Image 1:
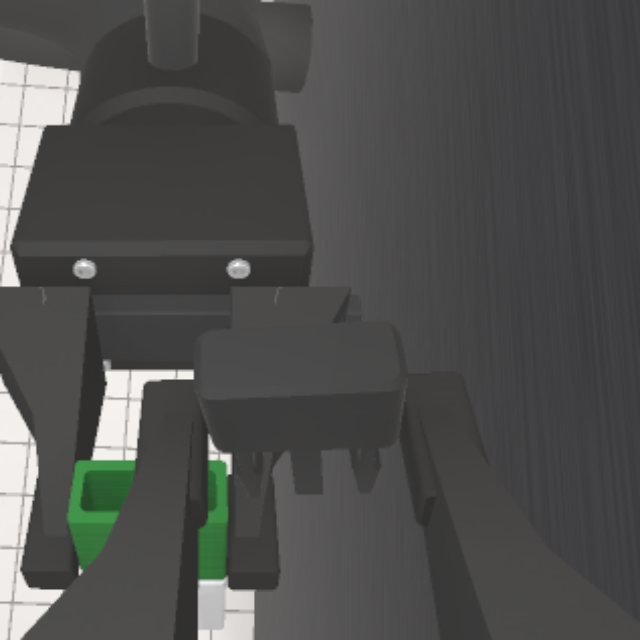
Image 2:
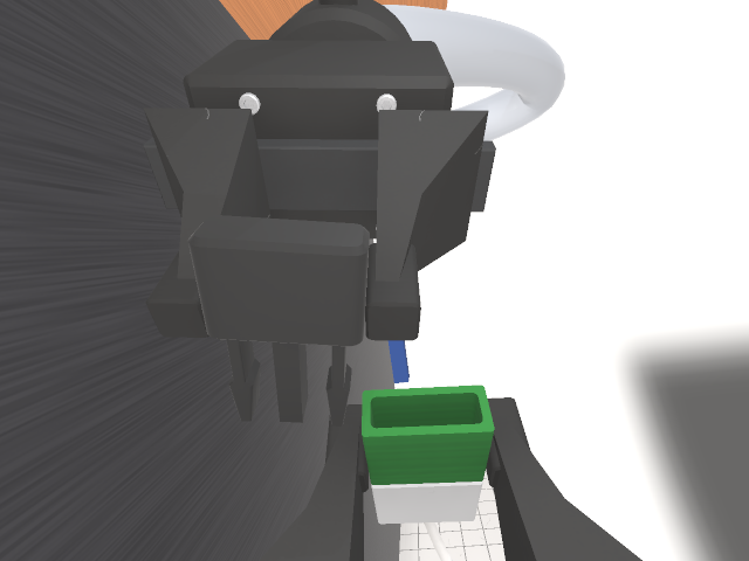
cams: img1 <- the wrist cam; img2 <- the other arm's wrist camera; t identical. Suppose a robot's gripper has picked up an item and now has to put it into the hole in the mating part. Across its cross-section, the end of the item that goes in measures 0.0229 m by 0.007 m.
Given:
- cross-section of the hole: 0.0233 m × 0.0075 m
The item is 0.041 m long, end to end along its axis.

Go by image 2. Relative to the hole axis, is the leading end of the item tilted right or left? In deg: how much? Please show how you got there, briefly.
Leading end at x=294, y=409
30 mm back along its center line: x=286, y=290
If it were straight, that would be at x=256, y=307
The difference has a component of 29.0 px right
At about 6.18 px/mm, that's 29.0 / 6.18 = 4.7 mm
Its tail end leans asin(4.7 / 30) = 9° that way, so its leading end points left
Answer: Left, 9°
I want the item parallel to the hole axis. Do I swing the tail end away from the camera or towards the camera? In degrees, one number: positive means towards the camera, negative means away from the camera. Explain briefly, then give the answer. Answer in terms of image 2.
Leading end at x=294, y=409
30 mm back along its center line: x=286, y=290
If it were straight, that would be at x=256, y=307
The difference has a component of 13.7 px away from the camera
At about 4.04 px/mm, that's 13.7 / 4.04 = 3.4 mm
Its tail end leans asin(3.4 / 30) = 7° that way, so its leading end points towards the camera
Answer: 7
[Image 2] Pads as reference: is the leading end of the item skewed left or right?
Left
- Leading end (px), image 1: x=307, y=474
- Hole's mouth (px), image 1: x=149, y=490
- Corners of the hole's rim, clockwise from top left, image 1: x=84, y=470, x=216, y=470, x=216, y=512, x=79, y=511
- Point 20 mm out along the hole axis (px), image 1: x=142, y=426
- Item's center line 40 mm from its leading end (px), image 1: x=297, y=360
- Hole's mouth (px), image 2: x=425, y=409
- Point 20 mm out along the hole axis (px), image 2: x=425, y=349
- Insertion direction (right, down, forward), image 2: [0.08, 0.75, 0.65]
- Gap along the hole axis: 3.9 mm
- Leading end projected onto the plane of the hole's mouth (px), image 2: x=298, y=419
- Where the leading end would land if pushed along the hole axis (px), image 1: x=305, y=485
